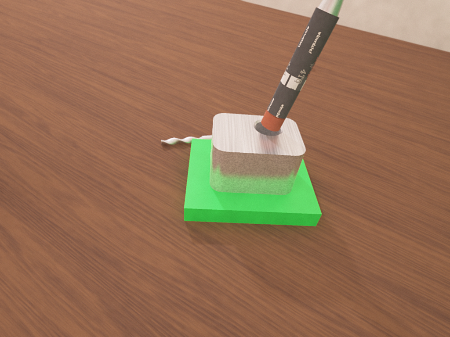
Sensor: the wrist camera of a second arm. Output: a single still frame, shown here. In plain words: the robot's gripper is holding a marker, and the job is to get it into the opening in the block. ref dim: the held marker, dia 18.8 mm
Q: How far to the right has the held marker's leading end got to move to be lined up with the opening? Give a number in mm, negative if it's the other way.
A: -1
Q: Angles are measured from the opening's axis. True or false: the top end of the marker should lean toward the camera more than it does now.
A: True
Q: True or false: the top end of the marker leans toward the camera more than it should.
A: False
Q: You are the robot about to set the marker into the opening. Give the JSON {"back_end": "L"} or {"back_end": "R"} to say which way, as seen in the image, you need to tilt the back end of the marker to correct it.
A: {"back_end": "L"}
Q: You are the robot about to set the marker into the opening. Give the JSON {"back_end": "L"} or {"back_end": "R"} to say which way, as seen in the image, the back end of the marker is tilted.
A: {"back_end": "R"}
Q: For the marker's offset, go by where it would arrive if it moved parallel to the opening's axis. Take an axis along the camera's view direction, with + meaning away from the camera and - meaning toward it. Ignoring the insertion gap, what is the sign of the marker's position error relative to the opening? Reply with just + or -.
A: -
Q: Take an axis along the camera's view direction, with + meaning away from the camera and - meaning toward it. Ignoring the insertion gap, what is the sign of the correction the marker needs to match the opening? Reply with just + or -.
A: +
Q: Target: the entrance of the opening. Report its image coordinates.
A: (268, 127)
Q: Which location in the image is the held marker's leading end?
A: (269, 126)
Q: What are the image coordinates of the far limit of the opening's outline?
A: (270, 120)
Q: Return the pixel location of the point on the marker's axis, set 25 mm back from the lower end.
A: (282, 102)
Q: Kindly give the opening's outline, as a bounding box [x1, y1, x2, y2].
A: [255, 119, 281, 134]
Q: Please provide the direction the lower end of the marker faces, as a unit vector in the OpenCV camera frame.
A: [-0.34, 0.76, 0.56]
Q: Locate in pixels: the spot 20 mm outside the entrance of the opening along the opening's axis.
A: (272, 108)
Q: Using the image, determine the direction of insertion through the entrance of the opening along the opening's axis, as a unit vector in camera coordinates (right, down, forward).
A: [-0.09, 0.74, 0.67]
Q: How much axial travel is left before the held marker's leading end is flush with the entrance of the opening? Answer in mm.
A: 4 mm
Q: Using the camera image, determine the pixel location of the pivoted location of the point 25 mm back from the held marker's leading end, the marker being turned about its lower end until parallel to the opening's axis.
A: (275, 101)
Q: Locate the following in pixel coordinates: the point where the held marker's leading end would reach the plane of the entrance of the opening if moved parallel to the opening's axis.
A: (269, 129)
